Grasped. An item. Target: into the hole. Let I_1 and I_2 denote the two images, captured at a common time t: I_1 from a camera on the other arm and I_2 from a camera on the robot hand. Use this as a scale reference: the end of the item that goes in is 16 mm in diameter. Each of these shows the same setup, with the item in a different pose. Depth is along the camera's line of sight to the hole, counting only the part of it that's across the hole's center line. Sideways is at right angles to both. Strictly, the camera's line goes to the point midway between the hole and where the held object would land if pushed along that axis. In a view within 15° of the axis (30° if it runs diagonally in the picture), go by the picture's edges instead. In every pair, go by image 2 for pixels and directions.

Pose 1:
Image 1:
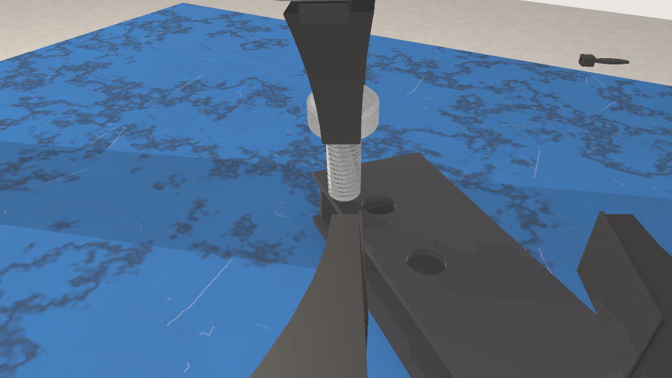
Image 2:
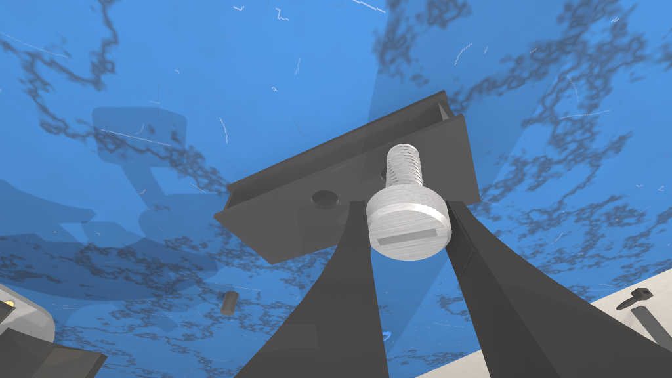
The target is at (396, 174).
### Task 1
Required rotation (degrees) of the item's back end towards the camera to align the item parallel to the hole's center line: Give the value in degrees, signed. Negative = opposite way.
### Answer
-5
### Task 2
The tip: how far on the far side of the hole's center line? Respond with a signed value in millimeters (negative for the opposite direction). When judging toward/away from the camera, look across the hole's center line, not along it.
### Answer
-15.8

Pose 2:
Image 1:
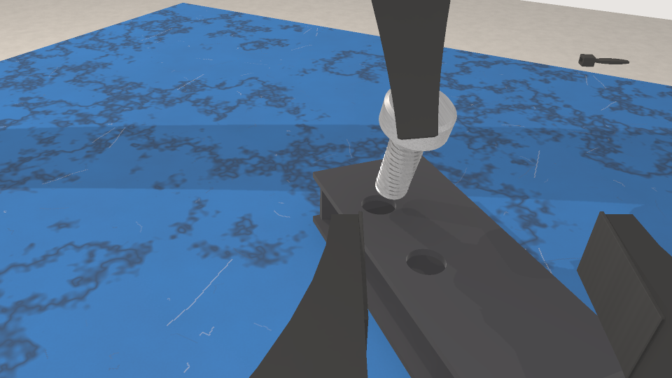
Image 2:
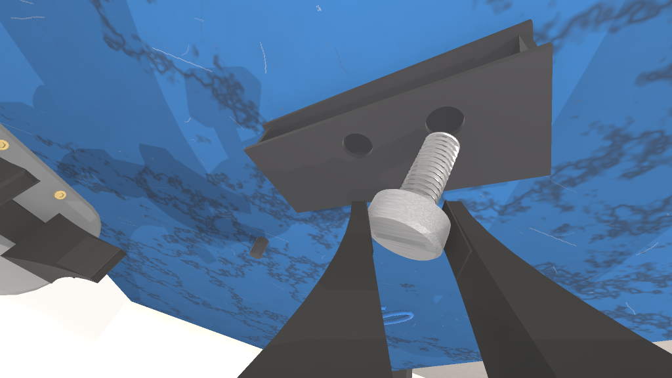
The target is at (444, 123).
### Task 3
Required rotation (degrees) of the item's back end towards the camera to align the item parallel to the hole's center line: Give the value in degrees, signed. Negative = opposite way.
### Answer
+5
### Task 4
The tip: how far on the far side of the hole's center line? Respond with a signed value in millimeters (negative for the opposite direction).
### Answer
+4.8

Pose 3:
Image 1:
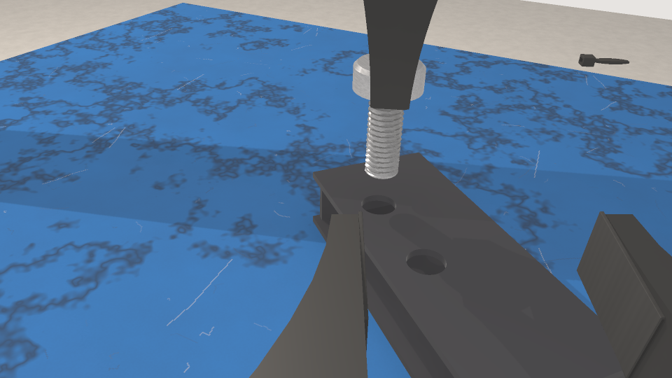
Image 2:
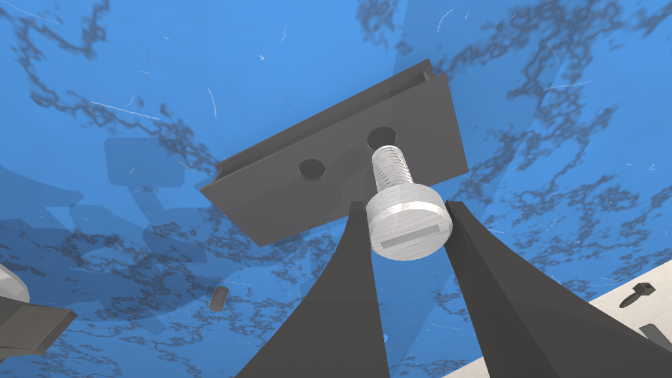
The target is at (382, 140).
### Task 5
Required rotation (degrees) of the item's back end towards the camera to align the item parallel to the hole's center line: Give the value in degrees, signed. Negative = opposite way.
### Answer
0
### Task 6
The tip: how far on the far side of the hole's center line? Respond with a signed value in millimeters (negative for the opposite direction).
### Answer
0.0

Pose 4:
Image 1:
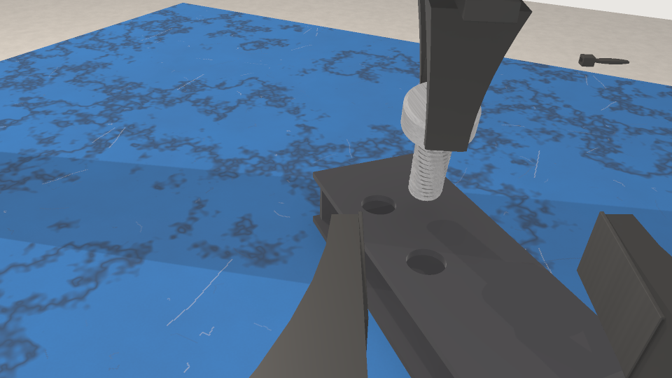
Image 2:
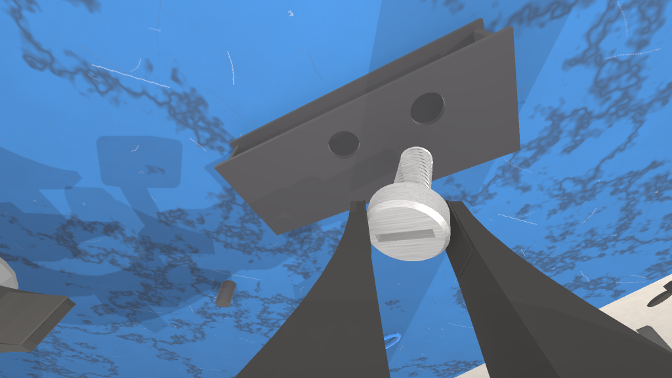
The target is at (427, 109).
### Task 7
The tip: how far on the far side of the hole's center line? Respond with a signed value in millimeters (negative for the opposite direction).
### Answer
+13.8
